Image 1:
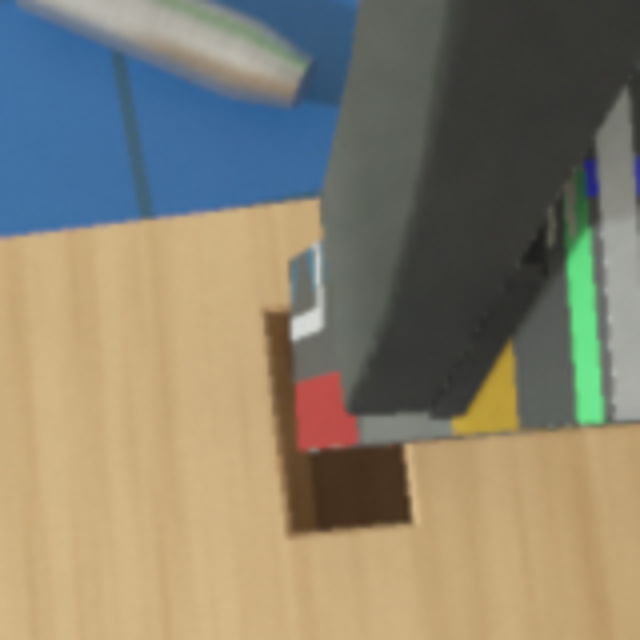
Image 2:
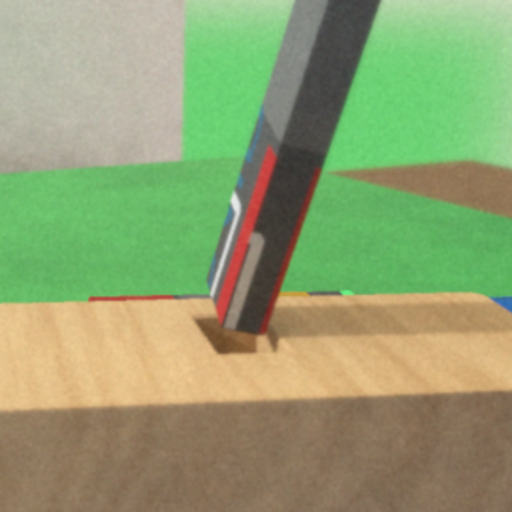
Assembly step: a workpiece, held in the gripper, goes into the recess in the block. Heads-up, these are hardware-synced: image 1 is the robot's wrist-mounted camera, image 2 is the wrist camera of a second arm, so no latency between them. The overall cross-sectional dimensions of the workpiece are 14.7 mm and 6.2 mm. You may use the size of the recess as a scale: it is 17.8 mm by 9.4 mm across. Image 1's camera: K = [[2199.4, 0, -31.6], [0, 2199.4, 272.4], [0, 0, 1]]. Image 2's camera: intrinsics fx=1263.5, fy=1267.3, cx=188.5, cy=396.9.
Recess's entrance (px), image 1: [339, 414]
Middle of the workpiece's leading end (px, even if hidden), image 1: [332, 353]
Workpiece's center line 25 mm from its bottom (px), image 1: [400, 331]
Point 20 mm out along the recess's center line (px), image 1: [321, 357]
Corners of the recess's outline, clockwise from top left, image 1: [268, 311], [387, 297], [414, 522], [290, 534]
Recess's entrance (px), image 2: [240, 332]
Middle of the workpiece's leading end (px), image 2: [233, 309]
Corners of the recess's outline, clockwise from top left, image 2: [193, 315], [258, 313], [290, 351], [219, 353]
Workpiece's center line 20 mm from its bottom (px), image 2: [278, 174]
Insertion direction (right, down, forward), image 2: [-0.03, 0.94, 0.33]
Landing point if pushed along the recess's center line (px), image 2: [233, 323]
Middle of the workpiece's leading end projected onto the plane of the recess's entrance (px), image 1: [333, 359]
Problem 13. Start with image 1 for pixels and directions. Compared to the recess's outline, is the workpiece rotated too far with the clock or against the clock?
with
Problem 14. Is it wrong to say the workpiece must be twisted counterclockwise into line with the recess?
No
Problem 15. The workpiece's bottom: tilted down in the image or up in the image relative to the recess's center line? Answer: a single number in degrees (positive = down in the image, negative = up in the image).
-10
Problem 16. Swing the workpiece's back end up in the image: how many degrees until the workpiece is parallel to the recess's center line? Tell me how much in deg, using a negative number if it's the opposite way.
+10
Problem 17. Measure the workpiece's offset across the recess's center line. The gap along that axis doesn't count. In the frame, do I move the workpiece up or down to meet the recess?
down
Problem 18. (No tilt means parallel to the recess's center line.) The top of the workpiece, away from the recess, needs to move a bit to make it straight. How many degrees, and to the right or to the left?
13° to the left
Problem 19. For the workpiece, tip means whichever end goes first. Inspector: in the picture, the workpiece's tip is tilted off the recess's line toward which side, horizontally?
Left
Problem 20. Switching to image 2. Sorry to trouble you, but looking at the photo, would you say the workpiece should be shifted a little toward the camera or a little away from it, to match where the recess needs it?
toward
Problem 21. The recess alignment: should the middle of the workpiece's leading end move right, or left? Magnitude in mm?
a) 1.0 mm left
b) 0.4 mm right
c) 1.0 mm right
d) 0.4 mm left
c
